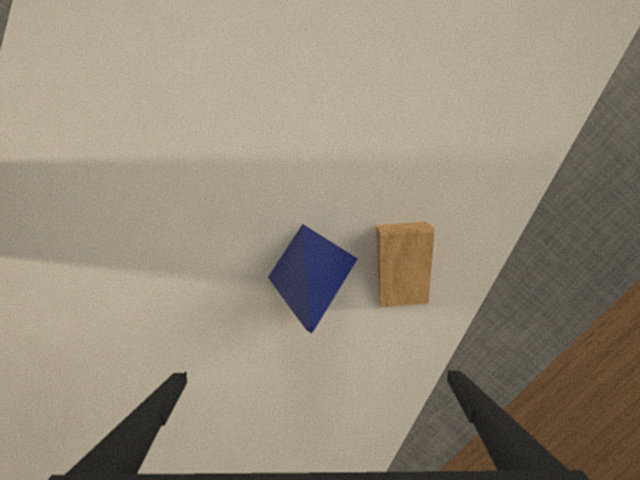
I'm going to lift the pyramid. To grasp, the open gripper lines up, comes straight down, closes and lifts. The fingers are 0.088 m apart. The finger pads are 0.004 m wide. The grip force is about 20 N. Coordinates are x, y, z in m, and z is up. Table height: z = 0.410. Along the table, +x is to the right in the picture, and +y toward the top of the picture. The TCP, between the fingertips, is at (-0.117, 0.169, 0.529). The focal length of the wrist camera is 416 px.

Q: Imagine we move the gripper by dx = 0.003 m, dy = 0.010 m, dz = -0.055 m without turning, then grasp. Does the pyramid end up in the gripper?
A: No

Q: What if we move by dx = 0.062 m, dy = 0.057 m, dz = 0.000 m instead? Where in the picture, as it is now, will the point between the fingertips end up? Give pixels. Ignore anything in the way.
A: (518, 209)

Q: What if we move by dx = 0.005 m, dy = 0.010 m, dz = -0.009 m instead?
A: (330, 337)
